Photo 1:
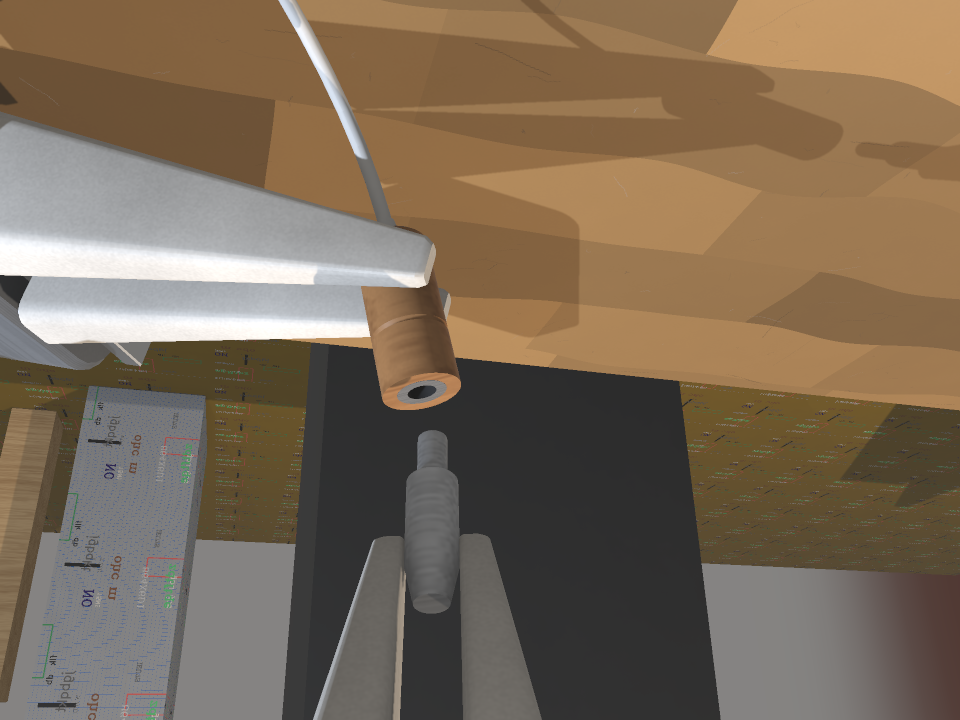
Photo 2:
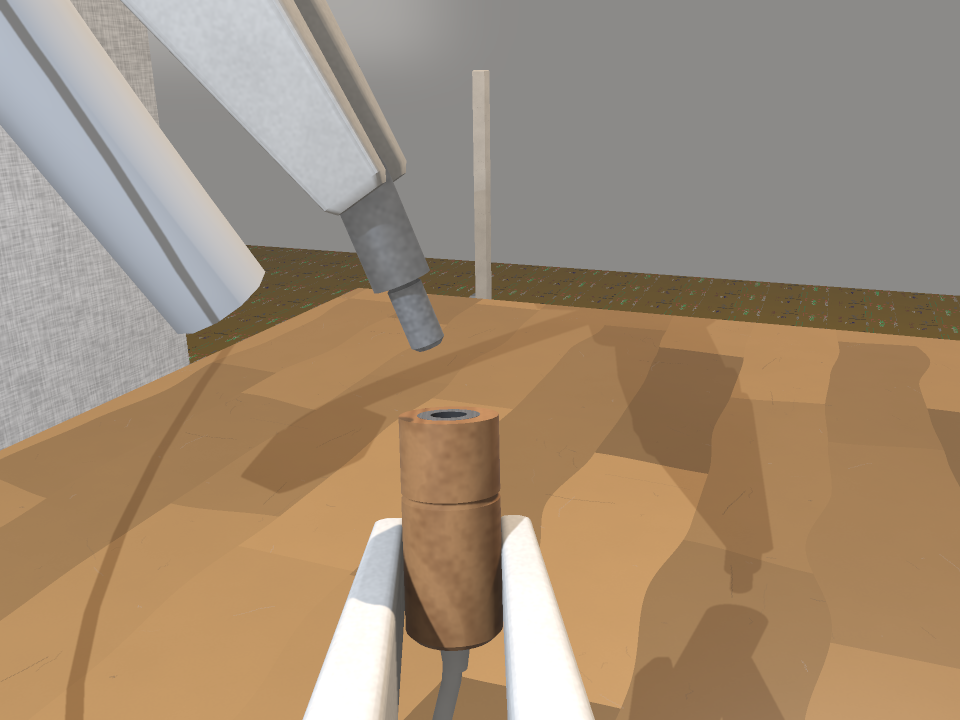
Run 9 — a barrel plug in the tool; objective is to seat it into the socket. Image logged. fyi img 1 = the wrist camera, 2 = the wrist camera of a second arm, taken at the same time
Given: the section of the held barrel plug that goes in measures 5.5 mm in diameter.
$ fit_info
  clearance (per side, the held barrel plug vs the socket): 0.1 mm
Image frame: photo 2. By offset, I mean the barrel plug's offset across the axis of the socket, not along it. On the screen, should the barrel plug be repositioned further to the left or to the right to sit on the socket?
It should be repositioned further to the right.
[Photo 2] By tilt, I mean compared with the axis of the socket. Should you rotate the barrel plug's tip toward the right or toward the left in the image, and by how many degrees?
Toward the left, 21°
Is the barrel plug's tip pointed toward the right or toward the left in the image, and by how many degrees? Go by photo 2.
Toward the right, 21°
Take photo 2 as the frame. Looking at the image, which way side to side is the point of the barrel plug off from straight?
Right
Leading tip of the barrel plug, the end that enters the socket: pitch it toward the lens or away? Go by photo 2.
Toward the lens
